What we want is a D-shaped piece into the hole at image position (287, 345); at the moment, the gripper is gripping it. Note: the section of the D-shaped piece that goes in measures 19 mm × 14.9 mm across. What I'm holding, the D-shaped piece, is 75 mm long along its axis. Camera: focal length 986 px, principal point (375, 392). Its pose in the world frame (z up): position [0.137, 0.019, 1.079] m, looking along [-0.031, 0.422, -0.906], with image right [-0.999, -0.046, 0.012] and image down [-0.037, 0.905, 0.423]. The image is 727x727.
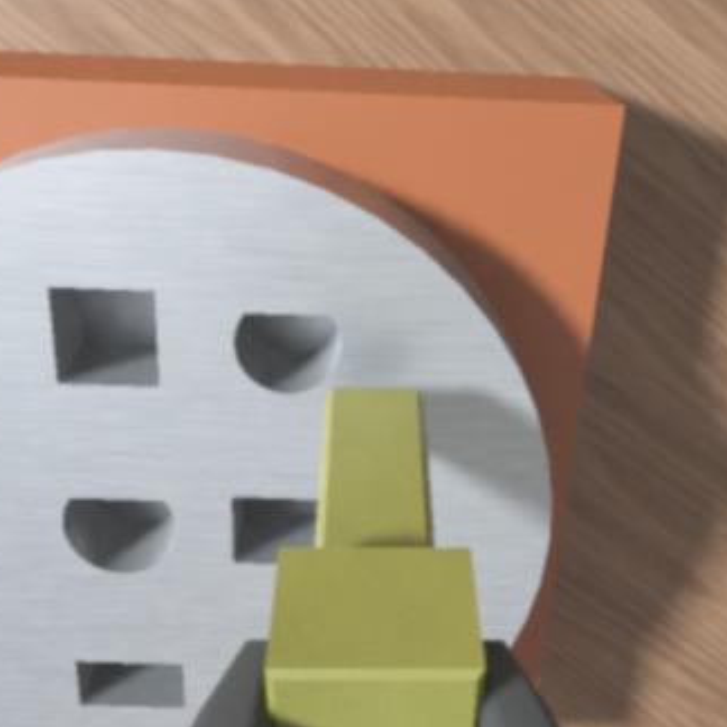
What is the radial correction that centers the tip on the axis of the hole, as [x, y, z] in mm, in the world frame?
[17.6, -7.4, 0.0]

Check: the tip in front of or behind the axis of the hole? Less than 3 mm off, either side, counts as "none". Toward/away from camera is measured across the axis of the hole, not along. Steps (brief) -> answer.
Tip at (375, 409), hole at (287, 345)
Gap along the axis ≈ 12.4 mm
Pushed straight in, it lands at (374, 382)
Its miss has a component of 30.9 px away from the viewer
Scale that way ≈ 4.6 px/mm
Offset = 30.9 / 4.6 = 6.7 mm
So: behind

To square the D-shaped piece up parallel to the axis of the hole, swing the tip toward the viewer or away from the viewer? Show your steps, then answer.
If it were straight, the D-shaped piece would be seen about 26° from end-on
It's seen about 35° from end-on
Its rear end leans 35 - 26 = 9° away from the viewer, so its tip points toward the viewer
So: away

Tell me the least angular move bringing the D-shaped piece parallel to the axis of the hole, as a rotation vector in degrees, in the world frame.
[9, 0, 0]

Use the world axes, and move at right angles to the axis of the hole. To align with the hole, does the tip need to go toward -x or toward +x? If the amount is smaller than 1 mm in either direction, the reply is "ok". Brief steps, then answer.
Move to the right ≈ -17.9 mm, along [-1.00, 0.04, 0.00]
Move away from the viewer ≈ -6.7 mm, along [0.04, 1.00, 0.00]
x: -17.9 × -1.0 + -6.7 × 0.04 = 17.6 mm
So: +x

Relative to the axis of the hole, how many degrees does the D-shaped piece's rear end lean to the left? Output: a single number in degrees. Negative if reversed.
0

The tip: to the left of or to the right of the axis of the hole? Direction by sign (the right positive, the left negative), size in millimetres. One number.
17.9

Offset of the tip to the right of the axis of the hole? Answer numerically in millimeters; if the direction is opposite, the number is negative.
17.9

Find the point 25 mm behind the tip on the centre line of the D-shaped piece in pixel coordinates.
(375, 493)

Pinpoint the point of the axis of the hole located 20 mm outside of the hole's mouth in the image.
(279, 387)
